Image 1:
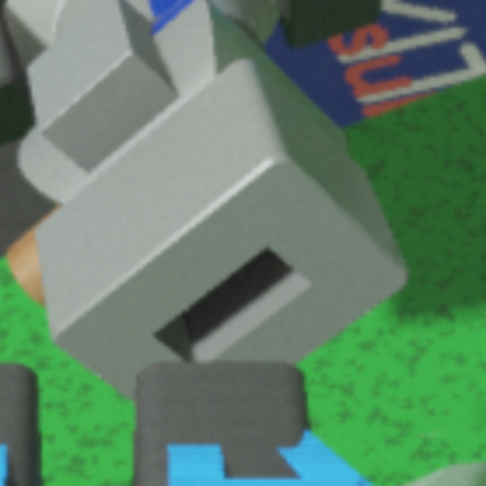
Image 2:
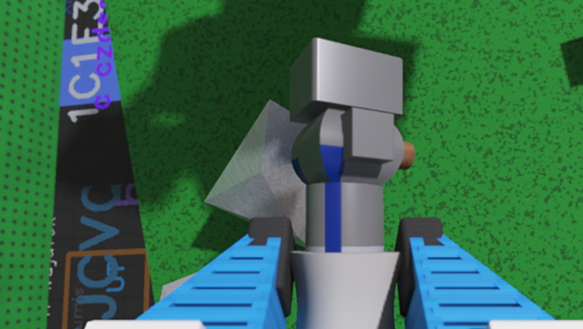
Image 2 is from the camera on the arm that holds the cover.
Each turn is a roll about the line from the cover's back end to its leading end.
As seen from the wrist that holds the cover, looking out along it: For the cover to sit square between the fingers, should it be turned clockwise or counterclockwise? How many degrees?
counterclockwise, 26.0°

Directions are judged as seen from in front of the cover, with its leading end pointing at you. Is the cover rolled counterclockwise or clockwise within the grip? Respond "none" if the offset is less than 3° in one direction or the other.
counterclockwise

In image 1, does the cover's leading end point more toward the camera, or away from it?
toward

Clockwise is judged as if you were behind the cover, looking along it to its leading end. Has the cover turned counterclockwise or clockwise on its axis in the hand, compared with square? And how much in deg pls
clockwise, 26.0°

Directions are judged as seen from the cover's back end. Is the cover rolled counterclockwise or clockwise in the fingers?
clockwise
